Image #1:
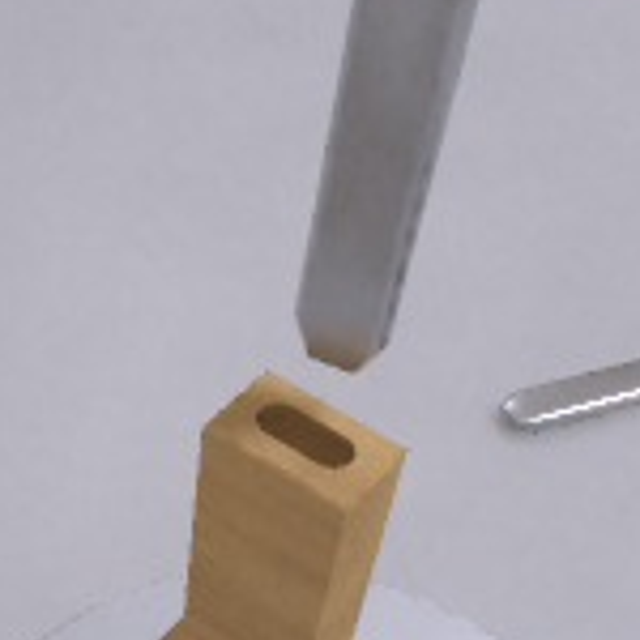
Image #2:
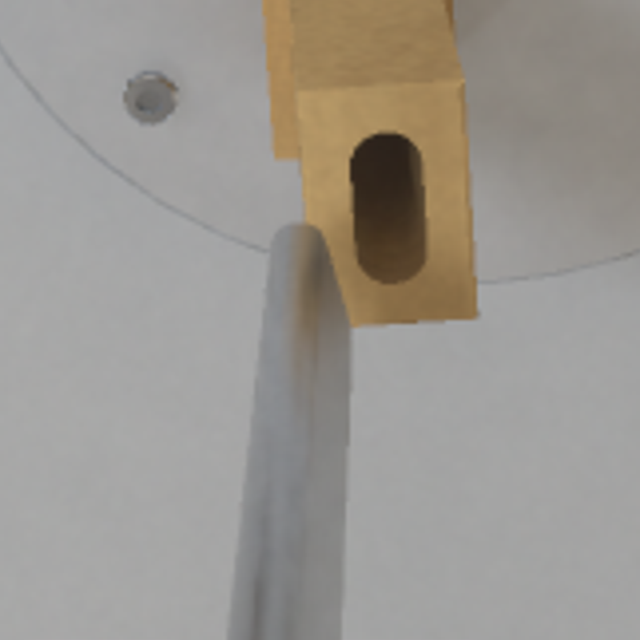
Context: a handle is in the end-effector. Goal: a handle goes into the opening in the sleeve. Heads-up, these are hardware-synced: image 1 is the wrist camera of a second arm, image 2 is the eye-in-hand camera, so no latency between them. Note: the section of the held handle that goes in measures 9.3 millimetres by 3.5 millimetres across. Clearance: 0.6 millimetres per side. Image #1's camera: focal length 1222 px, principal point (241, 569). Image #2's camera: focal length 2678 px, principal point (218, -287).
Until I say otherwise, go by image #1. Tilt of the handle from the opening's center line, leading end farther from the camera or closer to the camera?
closer
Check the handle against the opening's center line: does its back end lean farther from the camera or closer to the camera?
farther
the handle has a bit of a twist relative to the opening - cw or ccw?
ccw
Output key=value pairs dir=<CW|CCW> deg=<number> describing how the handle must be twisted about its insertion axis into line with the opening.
dir=CW deg=12
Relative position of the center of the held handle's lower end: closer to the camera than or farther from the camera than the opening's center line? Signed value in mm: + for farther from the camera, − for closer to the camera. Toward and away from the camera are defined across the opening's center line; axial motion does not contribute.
5.1
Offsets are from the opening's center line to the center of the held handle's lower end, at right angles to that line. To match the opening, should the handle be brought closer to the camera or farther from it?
Closer
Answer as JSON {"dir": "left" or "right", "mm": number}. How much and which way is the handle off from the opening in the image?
{"dir": "right", "mm": 1.3}
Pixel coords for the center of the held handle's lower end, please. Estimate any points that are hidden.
(334, 359)
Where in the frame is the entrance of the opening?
(305, 435)
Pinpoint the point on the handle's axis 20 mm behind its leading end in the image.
(377, 167)
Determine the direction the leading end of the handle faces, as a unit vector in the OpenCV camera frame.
[-0.12, 0.66, 0.74]
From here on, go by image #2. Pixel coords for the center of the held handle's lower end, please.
(313, 264)
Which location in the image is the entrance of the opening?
(389, 208)
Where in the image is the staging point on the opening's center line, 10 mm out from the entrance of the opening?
(399, 271)
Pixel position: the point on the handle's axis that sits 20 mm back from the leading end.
(302, 416)
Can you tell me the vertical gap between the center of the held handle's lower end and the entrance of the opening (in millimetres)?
5.4
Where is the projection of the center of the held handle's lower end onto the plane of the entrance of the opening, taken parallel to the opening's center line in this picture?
(310, 230)
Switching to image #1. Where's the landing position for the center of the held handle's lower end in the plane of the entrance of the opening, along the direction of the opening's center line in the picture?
(325, 401)
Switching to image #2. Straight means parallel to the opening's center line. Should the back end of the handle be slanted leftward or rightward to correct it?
It should be slanted rightward.
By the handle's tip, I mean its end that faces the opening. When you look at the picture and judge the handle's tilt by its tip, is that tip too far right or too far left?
The tip is too far right.
